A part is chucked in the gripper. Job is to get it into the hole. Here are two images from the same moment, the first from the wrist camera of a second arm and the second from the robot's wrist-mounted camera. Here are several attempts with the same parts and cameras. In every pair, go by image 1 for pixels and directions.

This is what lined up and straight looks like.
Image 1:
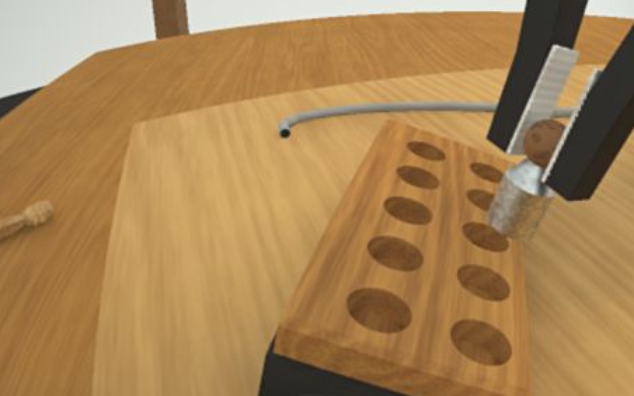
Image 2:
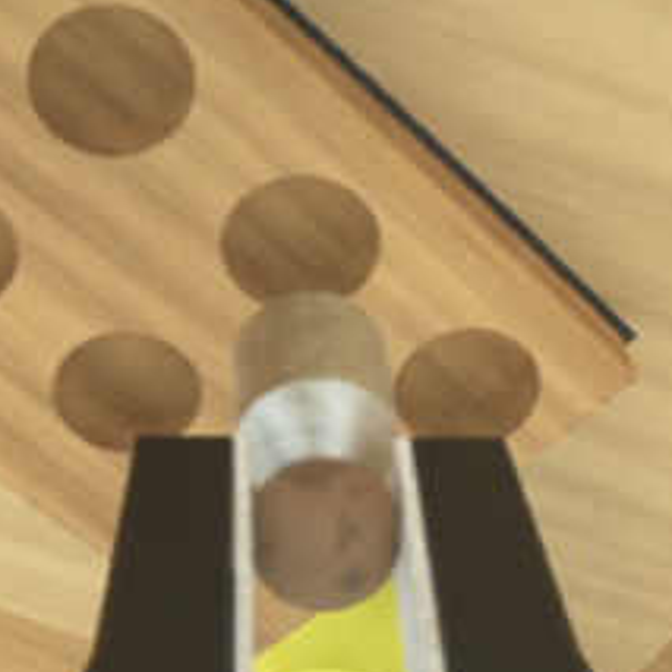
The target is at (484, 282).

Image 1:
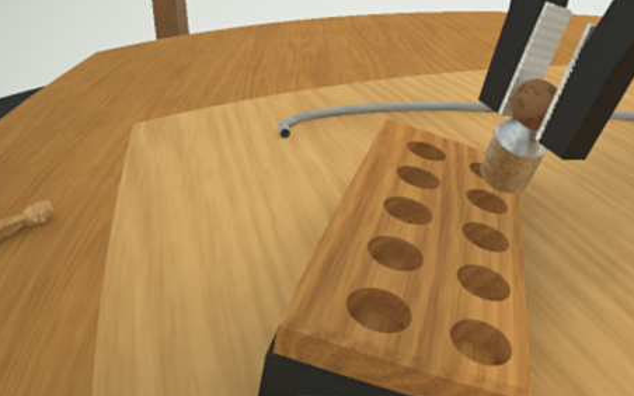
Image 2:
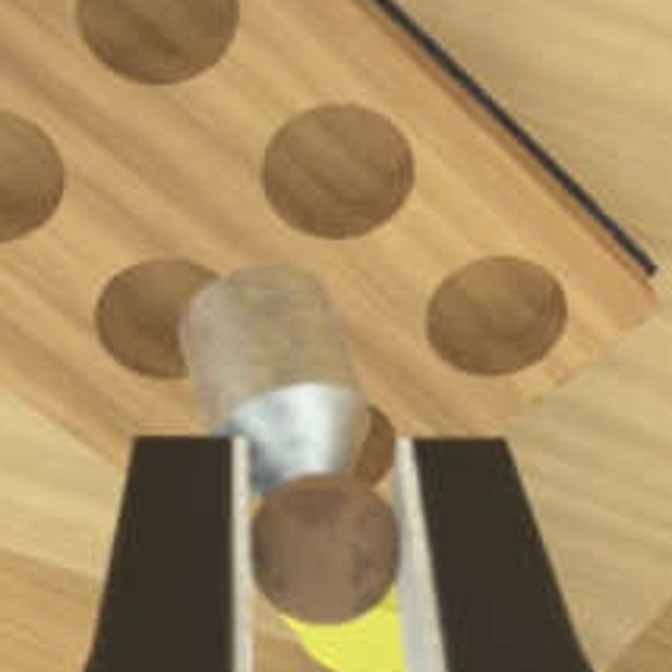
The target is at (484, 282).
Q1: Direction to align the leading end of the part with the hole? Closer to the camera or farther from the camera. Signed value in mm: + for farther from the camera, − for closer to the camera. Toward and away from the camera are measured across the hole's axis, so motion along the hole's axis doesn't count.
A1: -6

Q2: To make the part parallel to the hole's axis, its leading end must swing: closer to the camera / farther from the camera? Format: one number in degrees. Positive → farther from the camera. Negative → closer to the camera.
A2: -20
